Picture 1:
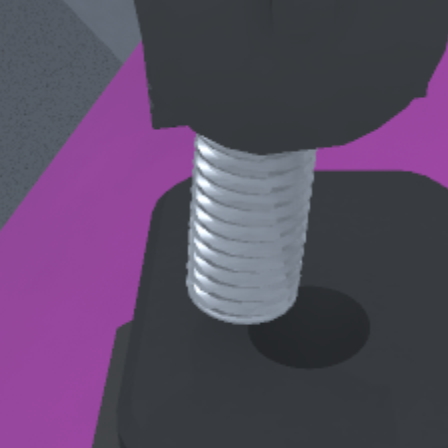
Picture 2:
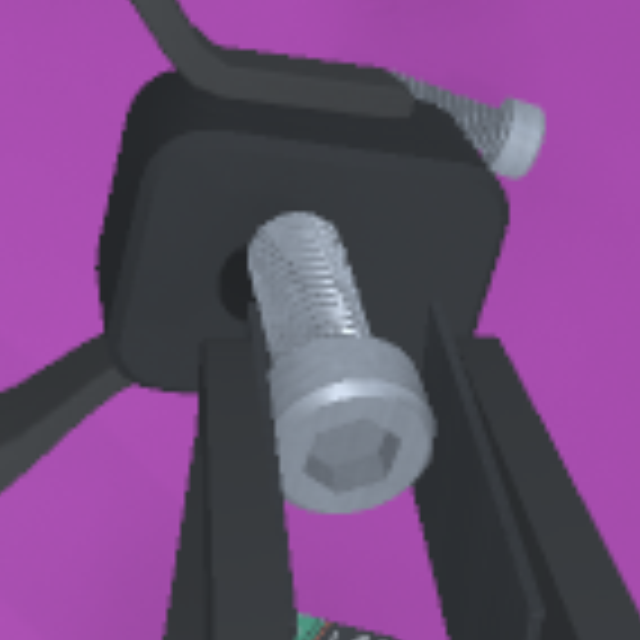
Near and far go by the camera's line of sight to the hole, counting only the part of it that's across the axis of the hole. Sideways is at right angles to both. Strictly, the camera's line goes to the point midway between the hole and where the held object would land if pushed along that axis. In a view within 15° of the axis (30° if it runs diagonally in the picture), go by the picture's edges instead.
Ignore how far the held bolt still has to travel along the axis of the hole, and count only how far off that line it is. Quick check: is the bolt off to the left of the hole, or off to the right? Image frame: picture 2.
It's off to the right.
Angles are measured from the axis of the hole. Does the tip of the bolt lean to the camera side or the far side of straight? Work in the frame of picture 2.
It leans to the camera side, by 6°.
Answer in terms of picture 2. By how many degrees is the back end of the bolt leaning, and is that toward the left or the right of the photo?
3°, toward the left.
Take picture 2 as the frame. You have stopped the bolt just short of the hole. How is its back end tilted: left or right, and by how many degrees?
Left, 3°
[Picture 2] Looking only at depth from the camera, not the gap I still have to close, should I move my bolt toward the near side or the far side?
Toward the far side.
